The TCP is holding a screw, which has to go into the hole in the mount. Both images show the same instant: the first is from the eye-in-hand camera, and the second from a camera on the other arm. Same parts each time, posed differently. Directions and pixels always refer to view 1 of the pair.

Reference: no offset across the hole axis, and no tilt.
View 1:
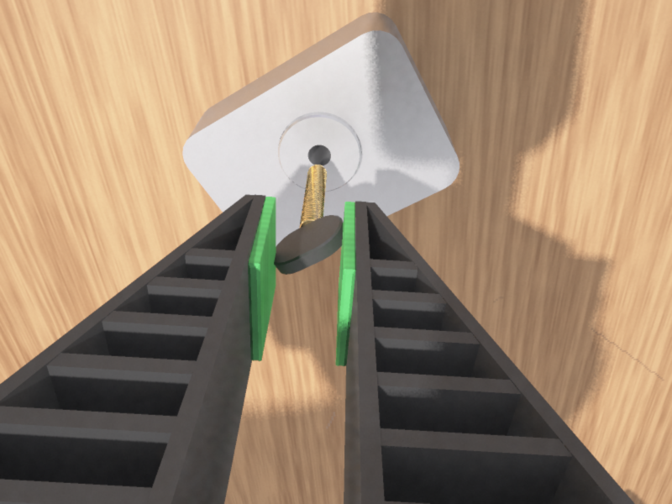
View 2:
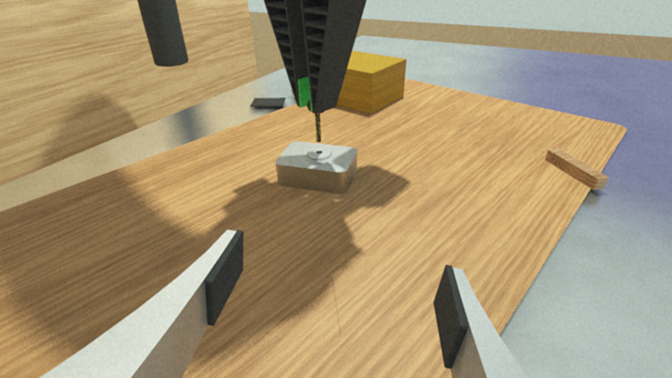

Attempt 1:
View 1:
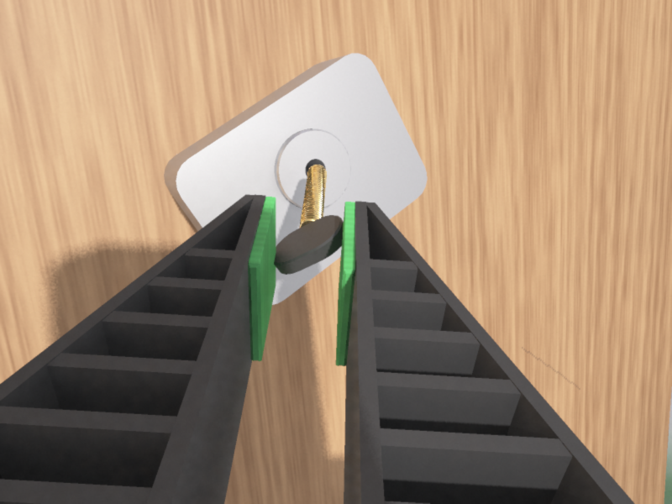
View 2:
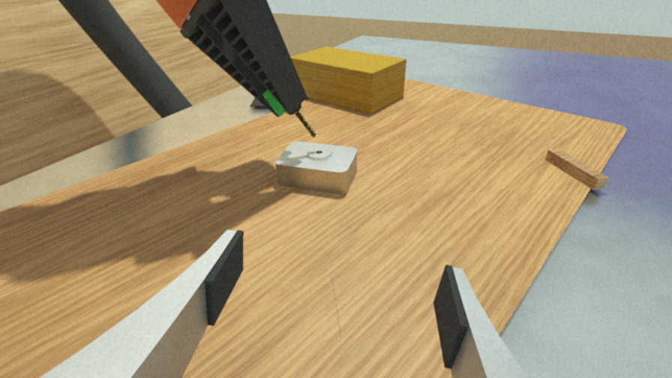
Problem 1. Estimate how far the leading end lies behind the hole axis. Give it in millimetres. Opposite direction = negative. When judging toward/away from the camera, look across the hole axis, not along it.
-4.2
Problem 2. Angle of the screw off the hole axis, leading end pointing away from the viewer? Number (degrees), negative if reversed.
22.2
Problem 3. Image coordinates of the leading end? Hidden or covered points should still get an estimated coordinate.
(317, 173)
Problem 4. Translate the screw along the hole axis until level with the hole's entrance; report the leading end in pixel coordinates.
(297, 169)

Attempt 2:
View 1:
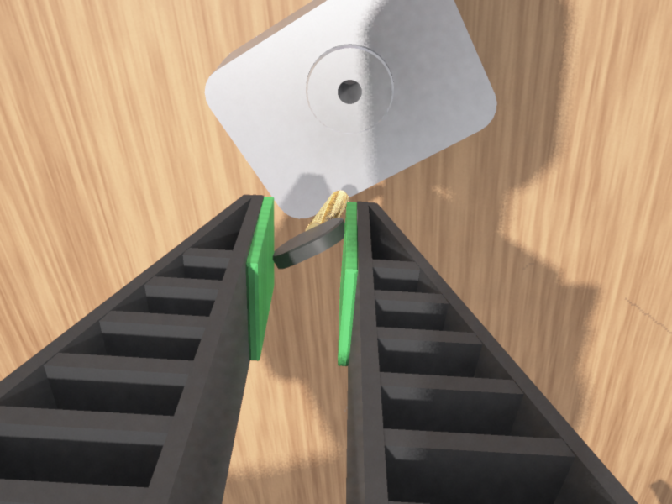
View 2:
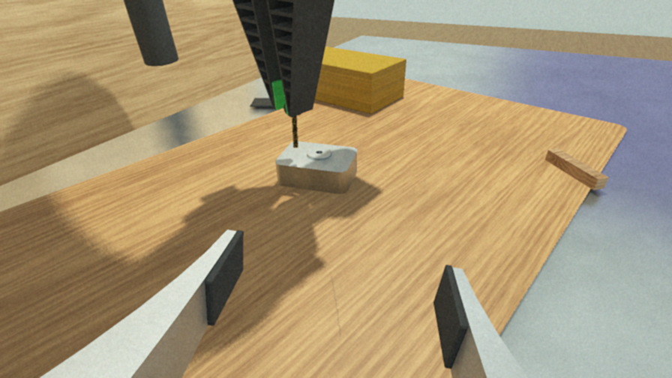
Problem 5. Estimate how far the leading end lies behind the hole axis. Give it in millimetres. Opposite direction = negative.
19.4
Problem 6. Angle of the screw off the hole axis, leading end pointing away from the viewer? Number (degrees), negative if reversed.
9.8
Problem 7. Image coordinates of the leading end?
(340, 199)
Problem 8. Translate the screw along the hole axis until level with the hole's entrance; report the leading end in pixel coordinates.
(340, 179)

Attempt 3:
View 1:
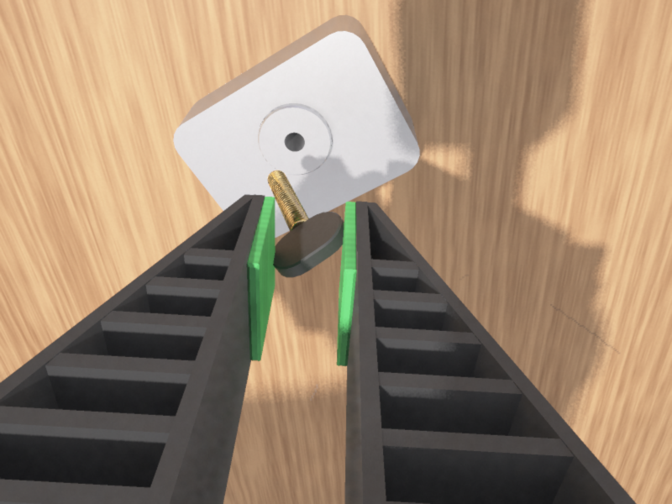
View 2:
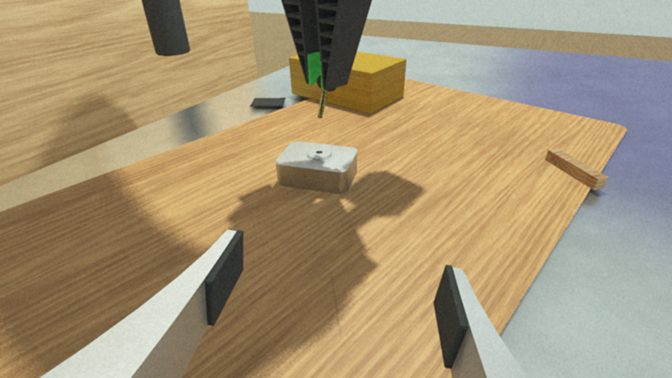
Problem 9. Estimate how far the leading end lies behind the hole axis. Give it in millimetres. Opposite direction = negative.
-2.5
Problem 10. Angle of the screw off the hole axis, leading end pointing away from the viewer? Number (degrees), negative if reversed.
6.4
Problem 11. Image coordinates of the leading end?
(276, 178)
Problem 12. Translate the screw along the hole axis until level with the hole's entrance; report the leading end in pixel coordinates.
(288, 130)
